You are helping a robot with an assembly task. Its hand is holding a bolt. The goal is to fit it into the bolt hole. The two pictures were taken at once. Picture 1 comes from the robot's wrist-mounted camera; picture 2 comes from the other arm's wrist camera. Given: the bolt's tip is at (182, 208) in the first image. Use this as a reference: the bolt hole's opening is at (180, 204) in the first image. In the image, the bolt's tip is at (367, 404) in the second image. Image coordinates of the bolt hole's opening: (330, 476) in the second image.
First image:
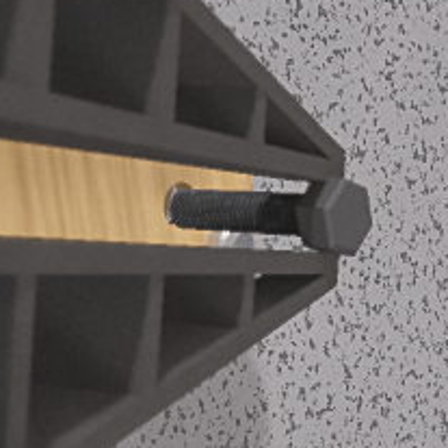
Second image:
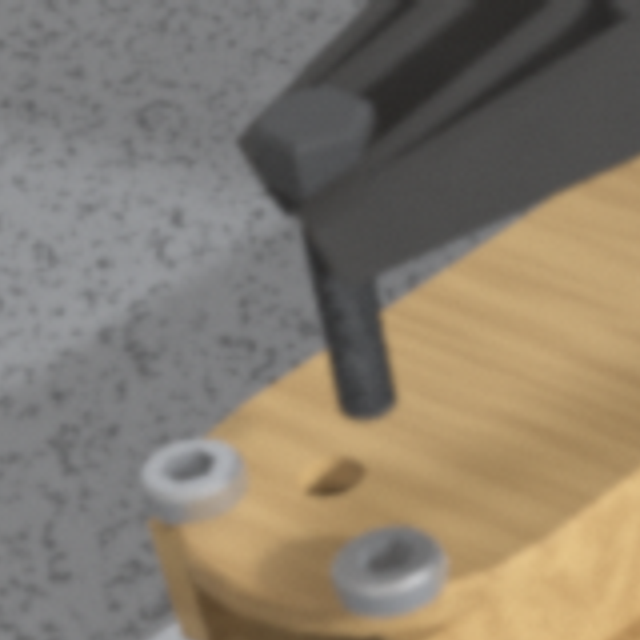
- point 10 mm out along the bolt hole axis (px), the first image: (254, 216)
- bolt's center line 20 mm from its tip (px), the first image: (346, 217)
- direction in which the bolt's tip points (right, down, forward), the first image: [-0.78, -0.04, 0.63]
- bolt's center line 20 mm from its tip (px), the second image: (312, 123)
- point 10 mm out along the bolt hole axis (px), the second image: (298, 341)
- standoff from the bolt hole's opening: 3.9 mm
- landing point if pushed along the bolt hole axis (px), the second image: (379, 455)
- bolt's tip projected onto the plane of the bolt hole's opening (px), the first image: (154, 204)
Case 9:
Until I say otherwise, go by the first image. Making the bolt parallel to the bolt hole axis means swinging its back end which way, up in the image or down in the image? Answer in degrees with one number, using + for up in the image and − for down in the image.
-4
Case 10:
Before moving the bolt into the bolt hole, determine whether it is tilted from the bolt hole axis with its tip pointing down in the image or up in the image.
down
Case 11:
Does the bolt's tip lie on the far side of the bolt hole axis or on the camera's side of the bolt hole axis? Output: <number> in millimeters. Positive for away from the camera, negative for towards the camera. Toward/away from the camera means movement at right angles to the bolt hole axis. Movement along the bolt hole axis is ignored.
-3.5
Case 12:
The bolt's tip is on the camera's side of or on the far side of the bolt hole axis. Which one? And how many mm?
camera's side, 3.5 mm
